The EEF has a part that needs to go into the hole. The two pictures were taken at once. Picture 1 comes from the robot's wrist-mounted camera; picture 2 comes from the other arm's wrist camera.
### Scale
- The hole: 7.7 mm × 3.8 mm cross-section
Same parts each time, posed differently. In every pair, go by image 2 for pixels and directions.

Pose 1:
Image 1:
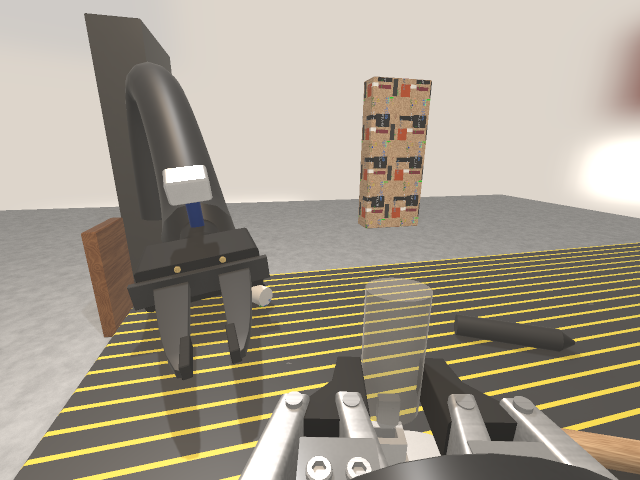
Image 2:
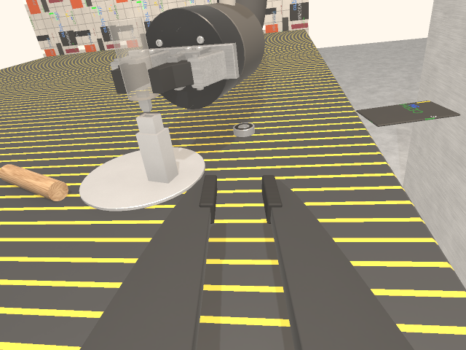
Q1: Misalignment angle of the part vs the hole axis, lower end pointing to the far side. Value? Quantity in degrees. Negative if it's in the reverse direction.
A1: 0.0

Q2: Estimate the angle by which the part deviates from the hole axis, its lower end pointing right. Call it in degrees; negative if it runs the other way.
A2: 0.0

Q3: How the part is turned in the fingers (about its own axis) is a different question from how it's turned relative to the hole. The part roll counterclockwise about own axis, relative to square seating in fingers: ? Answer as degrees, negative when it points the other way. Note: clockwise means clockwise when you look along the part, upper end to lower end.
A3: 0.0

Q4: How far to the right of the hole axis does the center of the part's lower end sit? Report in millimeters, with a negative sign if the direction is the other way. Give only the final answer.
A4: 0.0

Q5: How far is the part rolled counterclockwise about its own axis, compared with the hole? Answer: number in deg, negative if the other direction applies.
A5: 0.0

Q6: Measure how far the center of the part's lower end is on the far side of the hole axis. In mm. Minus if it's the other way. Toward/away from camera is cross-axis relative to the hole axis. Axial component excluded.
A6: 0.0
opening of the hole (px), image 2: x=148, y=115

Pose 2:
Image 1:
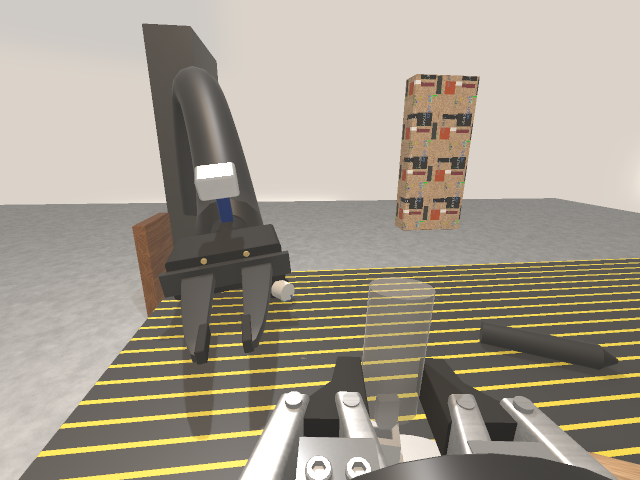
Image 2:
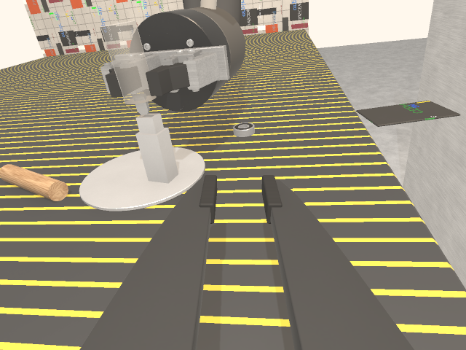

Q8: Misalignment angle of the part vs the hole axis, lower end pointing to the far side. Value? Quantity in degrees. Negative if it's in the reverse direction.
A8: 0.0

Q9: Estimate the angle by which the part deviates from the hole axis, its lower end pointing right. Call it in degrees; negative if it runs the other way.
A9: 2.4

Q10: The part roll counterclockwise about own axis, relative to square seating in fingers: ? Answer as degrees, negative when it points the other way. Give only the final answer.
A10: 6.8

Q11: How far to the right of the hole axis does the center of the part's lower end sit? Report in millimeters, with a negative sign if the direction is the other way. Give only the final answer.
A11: -1.8

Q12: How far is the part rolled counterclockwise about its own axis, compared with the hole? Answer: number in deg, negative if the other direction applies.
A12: 13.9

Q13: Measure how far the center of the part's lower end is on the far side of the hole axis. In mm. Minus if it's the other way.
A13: 0.0
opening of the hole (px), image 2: x=148, y=115

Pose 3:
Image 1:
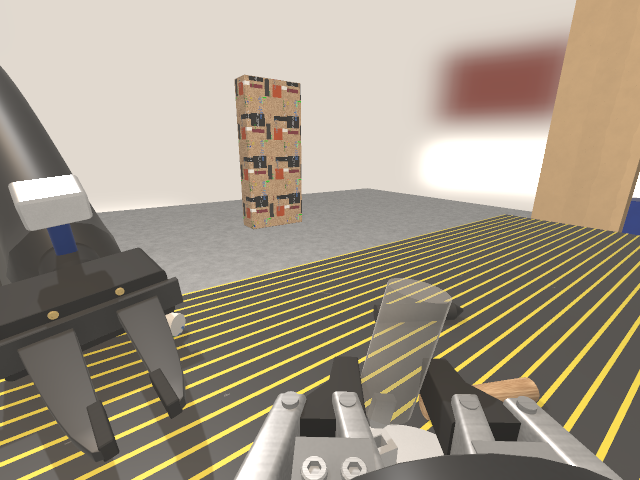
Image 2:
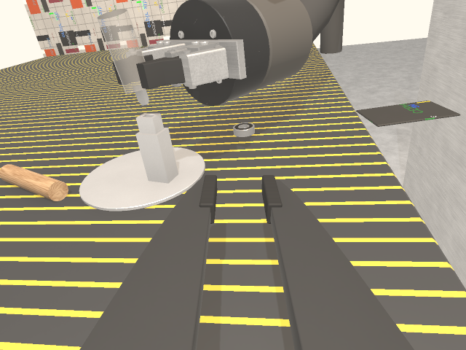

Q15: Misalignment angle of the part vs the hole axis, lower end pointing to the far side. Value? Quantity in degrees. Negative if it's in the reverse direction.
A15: -9.4

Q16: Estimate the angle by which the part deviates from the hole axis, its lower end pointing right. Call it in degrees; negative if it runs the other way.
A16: 6.3

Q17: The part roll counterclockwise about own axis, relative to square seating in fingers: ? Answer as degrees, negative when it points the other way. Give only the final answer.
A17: 7.8

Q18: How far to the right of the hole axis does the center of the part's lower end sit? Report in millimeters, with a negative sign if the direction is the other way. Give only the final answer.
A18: -0.2

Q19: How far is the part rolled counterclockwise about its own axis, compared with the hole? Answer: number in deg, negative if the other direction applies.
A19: -14.6

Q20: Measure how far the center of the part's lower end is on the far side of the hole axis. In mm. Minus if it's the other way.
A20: -0.2
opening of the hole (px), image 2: x=148, y=115

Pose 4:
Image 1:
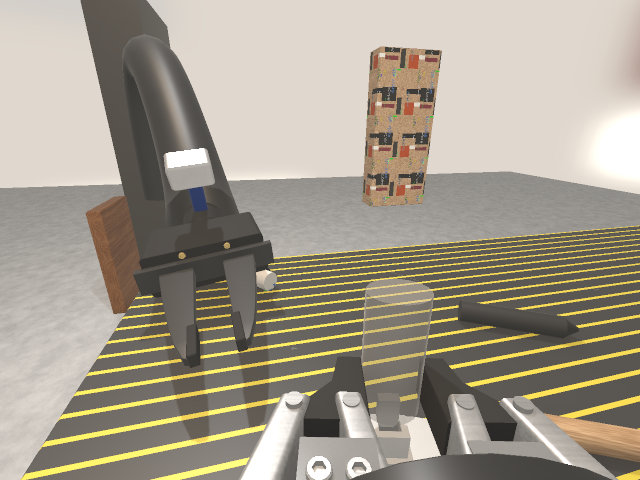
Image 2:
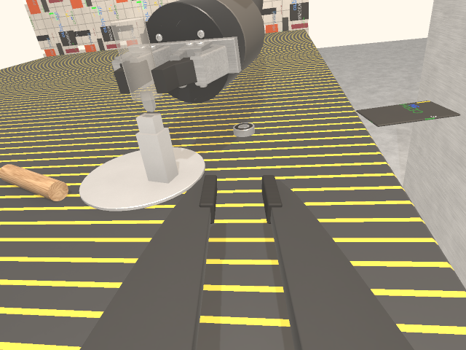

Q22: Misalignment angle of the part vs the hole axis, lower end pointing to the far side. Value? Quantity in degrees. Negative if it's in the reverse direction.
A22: 1.8

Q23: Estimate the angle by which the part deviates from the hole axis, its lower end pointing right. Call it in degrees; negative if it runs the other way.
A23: 1.2

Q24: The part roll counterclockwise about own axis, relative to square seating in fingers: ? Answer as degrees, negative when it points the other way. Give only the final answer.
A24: 0.0

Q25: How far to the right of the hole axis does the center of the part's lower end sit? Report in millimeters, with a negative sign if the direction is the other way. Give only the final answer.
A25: 2.3

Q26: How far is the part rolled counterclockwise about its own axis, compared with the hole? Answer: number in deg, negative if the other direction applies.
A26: 0.7

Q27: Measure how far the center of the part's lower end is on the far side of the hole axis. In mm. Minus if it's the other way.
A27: 0.2
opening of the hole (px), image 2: x=148, y=115

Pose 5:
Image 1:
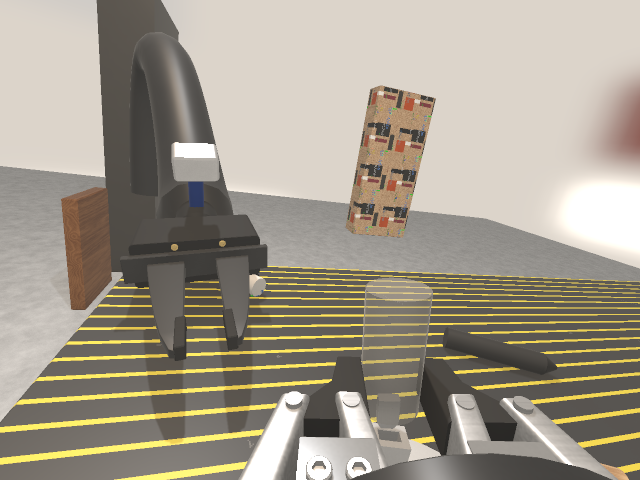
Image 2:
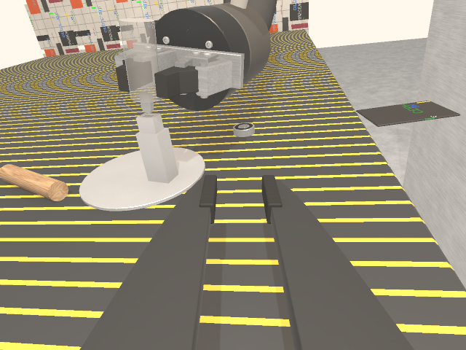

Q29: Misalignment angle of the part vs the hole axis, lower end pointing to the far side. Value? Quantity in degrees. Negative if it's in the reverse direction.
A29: 5.1

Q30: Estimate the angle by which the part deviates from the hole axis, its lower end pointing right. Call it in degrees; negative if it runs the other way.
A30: -6.3

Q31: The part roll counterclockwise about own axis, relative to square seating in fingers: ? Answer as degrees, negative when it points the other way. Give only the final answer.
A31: -0.3

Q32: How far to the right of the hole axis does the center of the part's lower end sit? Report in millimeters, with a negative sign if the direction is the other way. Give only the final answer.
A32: 0.4

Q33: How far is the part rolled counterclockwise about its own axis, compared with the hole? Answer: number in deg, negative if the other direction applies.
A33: -1.0

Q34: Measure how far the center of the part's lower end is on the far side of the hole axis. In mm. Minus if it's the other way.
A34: -1.9
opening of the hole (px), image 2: x=148, y=115

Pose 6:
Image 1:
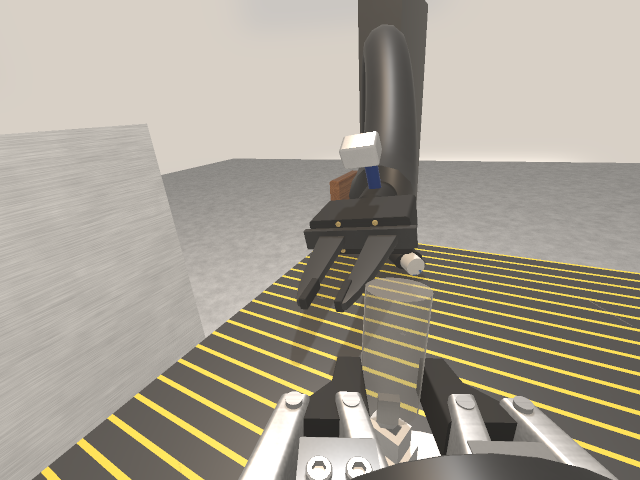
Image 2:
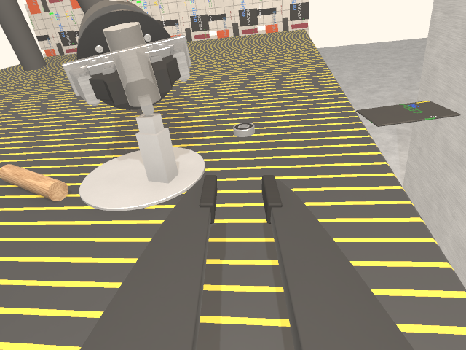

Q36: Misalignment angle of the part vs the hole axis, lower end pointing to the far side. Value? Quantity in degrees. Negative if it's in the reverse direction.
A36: 6.9

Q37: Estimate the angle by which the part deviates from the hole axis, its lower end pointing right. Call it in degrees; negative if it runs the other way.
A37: 3.8

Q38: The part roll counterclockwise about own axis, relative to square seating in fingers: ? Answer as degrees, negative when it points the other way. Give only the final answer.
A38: -6.7

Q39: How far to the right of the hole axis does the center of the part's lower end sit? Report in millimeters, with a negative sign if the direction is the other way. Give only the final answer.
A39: 1.0

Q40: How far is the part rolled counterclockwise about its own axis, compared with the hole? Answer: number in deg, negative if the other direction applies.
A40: 36.0

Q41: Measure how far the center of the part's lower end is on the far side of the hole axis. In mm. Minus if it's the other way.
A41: 1.0
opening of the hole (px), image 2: x=148, y=115
